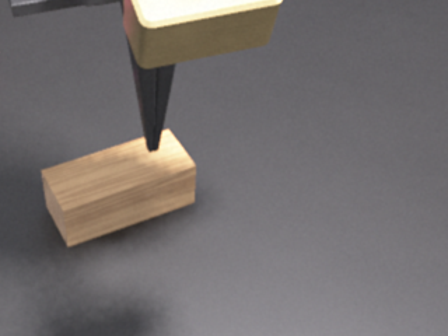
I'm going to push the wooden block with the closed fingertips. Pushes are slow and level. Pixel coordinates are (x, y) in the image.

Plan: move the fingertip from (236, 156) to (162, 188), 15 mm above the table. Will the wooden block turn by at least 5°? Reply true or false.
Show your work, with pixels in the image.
In the image, it goes mostly left.
The center of mass is at (119, 186).
The push's line passes below the center of mass.
Pushing left, below the center of mass, turns it clockwise.
Answer: true
